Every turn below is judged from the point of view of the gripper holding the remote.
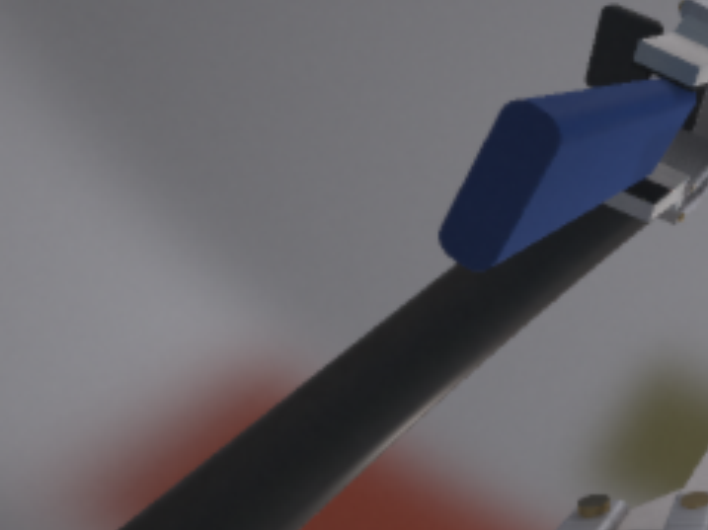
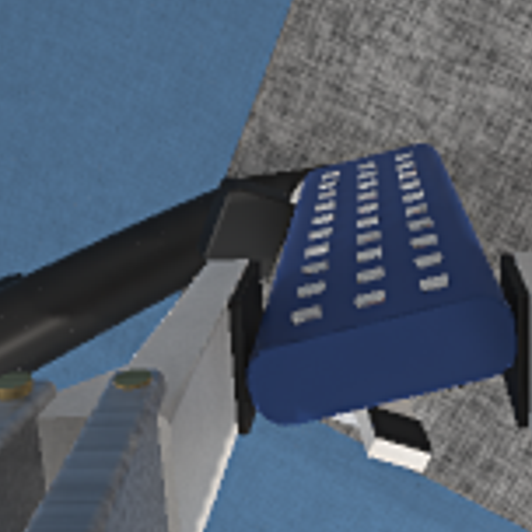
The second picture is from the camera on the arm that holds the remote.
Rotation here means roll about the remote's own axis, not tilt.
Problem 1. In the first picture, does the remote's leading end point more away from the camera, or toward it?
Toward
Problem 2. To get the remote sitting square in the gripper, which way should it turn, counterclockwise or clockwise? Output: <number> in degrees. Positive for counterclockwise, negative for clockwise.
-12.2
